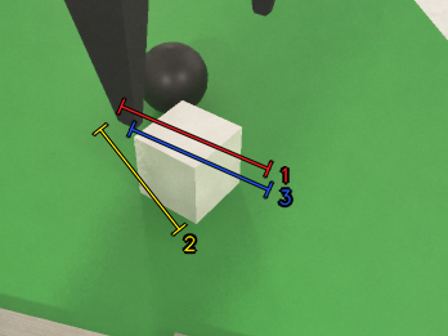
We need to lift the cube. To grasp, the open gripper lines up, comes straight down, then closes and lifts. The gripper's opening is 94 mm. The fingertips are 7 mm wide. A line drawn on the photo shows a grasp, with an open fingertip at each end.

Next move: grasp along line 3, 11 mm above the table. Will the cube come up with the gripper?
Yes
